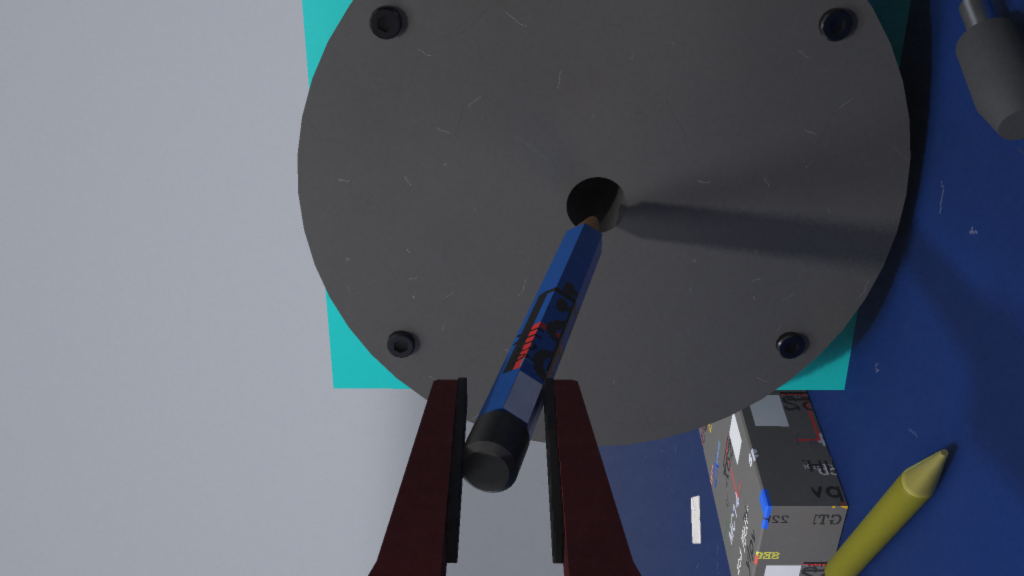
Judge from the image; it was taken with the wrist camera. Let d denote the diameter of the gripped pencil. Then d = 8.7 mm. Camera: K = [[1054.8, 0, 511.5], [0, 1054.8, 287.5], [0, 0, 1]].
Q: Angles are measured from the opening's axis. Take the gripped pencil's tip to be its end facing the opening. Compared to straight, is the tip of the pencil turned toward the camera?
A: No
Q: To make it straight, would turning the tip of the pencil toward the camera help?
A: Yes
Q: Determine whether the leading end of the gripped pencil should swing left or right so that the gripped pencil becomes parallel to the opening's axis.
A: left
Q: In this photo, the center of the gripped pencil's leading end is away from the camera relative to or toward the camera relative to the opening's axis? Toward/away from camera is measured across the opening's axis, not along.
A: away
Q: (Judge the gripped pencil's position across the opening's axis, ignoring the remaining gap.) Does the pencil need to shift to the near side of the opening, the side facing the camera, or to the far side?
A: near
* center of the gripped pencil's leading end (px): (595, 215)
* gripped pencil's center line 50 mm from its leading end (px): (553, 314)
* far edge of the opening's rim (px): (601, 232)
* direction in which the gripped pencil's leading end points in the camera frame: [0.22, -0.42, 0.88]
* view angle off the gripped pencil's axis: 22.7 deg
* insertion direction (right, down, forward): [0.00, -0.44, 0.90]
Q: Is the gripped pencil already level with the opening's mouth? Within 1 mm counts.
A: yes
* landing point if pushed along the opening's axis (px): (595, 214)
